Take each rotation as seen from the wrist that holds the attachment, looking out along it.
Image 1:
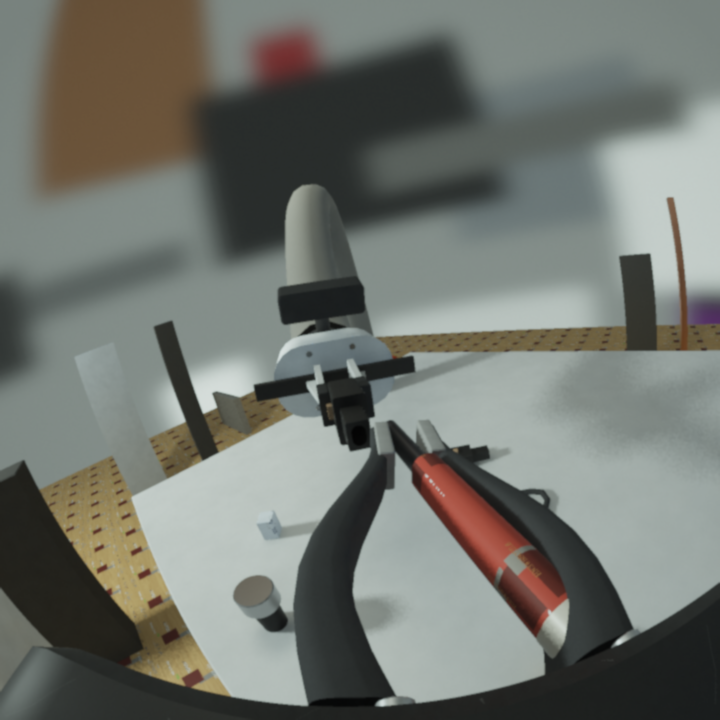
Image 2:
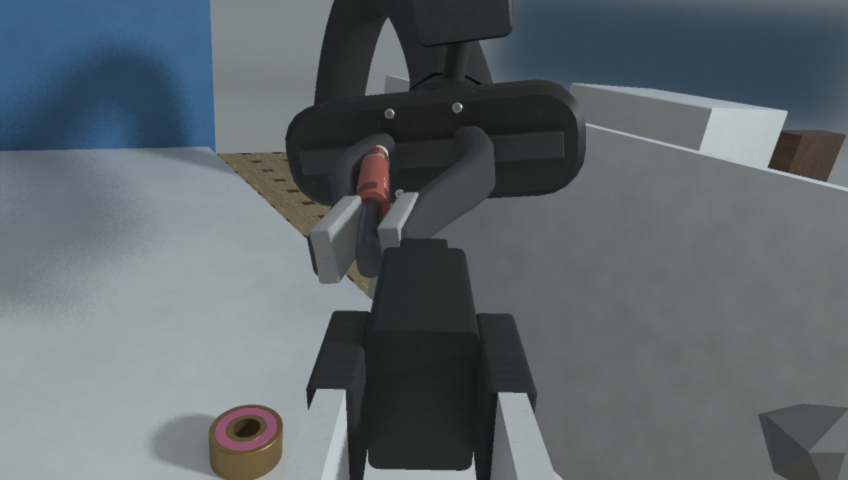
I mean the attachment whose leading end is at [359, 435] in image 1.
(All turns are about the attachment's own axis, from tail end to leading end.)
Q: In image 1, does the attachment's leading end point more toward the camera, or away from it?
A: toward
